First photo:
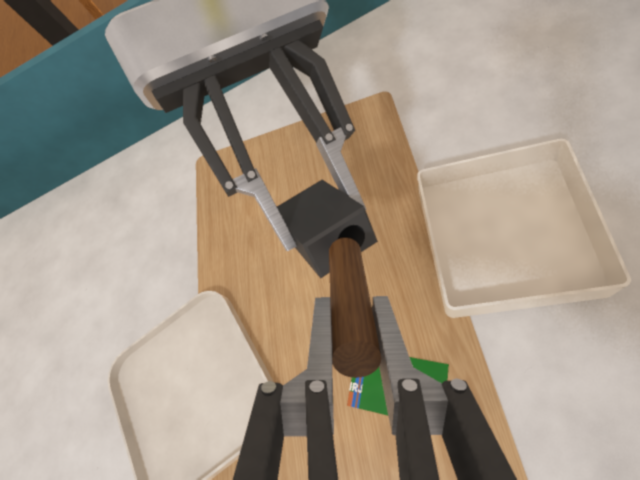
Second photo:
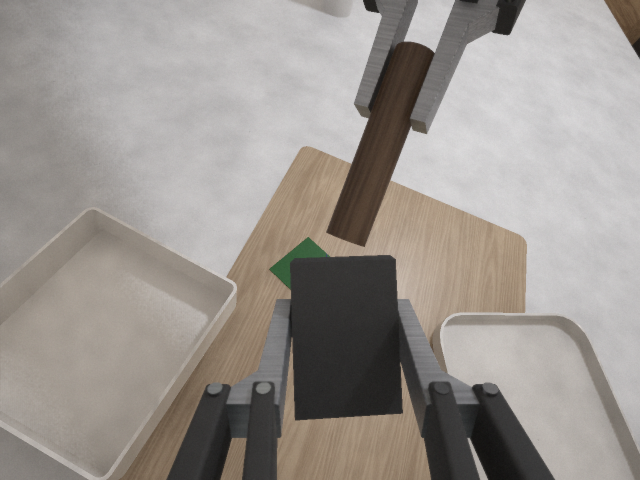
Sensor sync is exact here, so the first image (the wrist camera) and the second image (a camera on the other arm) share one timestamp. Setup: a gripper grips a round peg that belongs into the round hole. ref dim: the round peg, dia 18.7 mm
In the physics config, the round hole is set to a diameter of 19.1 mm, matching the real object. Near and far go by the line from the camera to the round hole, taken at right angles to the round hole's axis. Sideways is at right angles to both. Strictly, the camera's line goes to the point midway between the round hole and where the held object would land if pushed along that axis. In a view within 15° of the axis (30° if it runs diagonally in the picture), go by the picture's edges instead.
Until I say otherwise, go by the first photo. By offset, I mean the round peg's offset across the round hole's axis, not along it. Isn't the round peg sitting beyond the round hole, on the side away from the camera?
No
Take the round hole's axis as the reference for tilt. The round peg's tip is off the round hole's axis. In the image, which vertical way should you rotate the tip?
Down
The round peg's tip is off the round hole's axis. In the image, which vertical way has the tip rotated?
Up
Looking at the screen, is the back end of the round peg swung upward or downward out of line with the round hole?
downward
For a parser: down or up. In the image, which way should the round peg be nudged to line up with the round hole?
up
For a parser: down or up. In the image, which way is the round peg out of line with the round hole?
down
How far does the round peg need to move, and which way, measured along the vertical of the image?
8 mm toward the top
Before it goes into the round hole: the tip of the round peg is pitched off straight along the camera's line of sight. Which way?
Away from the lens
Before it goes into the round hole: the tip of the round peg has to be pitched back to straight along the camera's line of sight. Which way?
Toward the lens
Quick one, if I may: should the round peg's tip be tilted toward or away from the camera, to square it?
Toward
